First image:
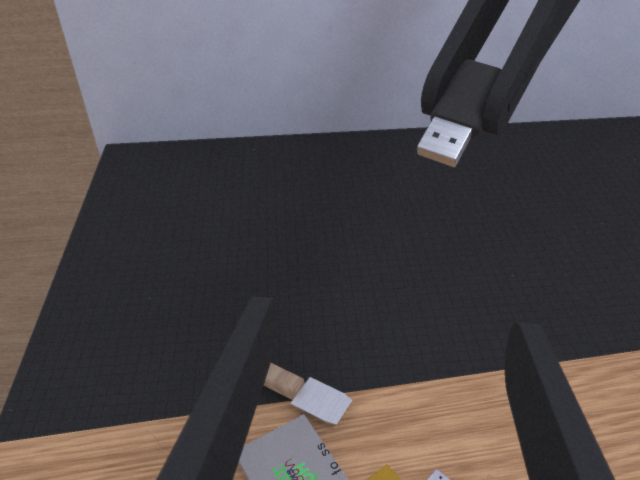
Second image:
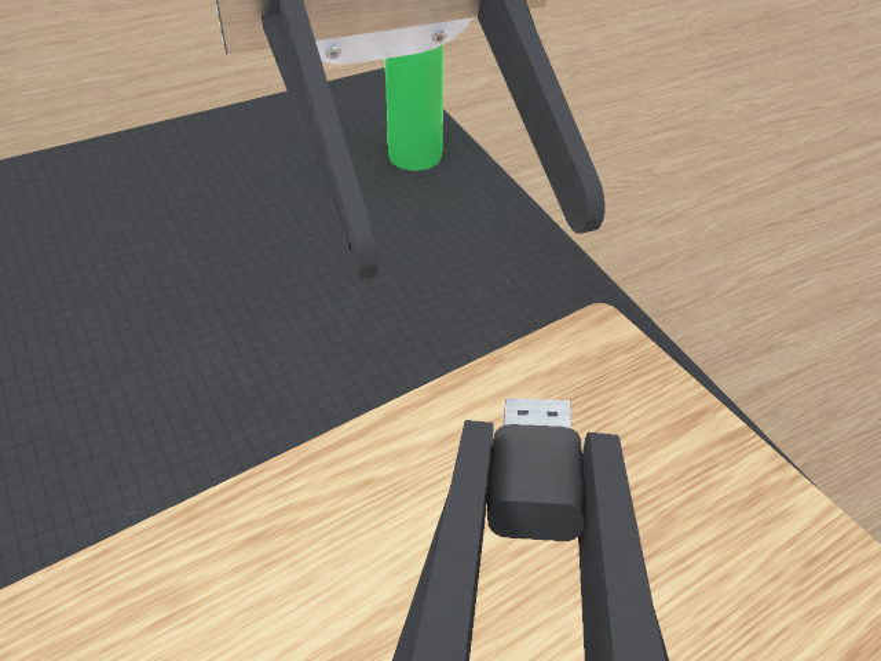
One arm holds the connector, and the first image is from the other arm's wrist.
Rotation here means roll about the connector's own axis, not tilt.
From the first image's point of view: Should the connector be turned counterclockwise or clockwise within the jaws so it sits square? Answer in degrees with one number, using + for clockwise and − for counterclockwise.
-3.4
